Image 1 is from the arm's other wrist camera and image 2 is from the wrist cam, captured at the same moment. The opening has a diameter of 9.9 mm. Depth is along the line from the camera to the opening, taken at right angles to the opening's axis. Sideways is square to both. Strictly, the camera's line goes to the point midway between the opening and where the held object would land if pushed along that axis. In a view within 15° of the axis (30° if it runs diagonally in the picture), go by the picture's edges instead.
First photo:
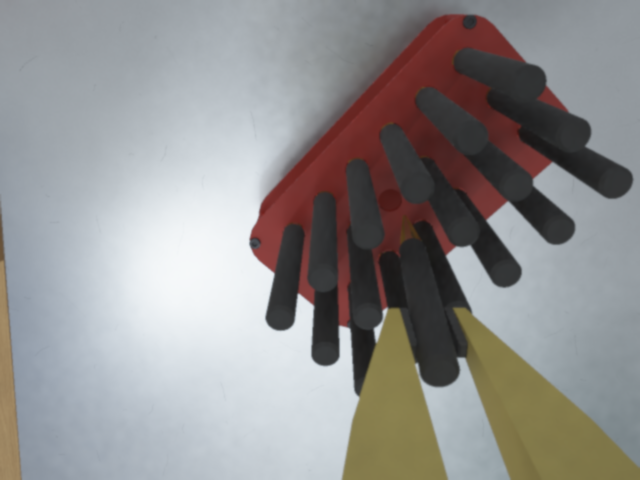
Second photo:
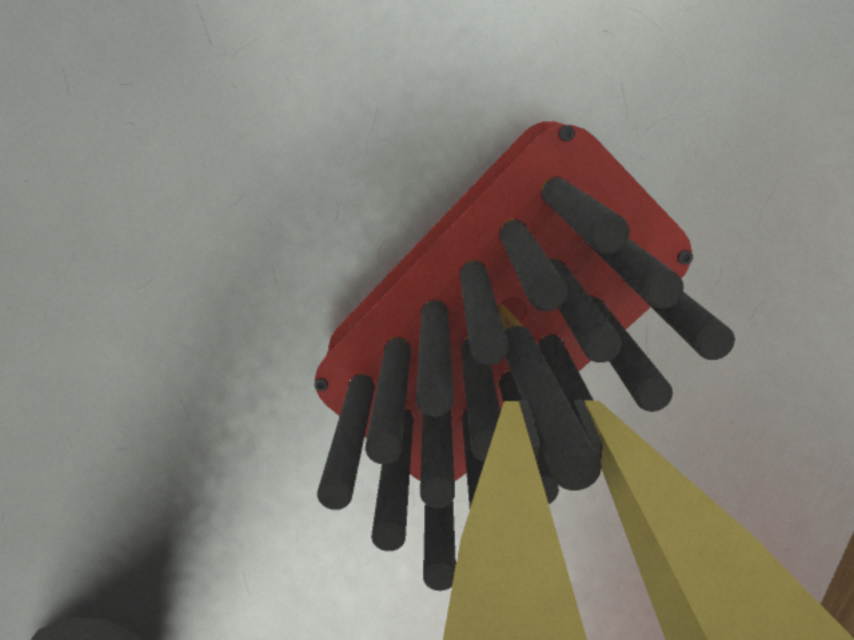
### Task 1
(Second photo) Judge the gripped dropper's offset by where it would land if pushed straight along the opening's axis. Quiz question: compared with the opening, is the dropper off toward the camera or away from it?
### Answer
Toward it
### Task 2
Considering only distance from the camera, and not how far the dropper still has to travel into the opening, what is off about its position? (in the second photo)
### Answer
It is too close to the camera
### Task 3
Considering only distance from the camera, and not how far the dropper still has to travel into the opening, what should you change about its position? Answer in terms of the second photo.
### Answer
Move it farther from the camera
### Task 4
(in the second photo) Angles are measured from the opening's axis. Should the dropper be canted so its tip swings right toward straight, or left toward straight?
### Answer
Right
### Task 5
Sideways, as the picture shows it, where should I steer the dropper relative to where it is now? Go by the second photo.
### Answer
Further right
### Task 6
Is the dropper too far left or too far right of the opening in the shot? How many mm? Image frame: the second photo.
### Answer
Left, 3.5 mm
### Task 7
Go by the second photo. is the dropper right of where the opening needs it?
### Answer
no
